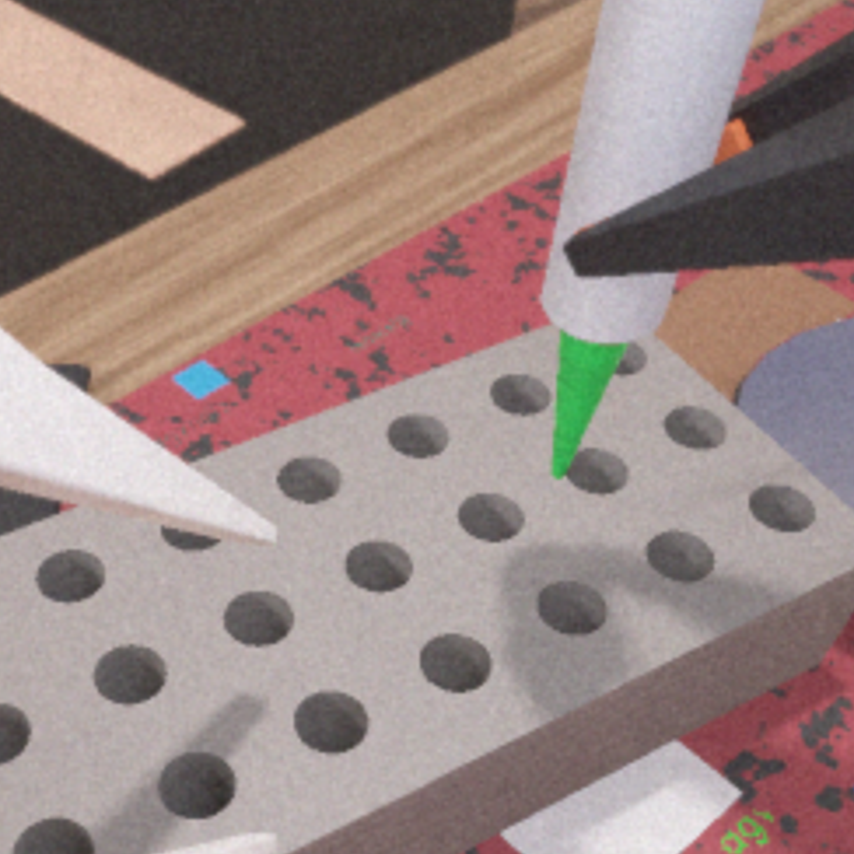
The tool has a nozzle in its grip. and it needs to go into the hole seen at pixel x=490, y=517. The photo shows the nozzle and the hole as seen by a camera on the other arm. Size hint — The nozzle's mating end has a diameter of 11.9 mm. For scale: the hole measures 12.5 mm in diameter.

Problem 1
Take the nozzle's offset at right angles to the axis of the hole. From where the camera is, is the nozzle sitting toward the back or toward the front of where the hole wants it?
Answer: front
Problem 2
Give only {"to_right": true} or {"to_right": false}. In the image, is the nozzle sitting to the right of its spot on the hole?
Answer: {"to_right": true}
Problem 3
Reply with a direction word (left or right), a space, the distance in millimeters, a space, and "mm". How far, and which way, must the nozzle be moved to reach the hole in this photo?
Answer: left 9.8 mm
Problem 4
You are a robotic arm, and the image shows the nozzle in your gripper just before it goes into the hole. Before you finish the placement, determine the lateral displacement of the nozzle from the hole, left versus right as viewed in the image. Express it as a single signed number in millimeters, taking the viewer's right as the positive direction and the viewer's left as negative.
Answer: +9.8 mm
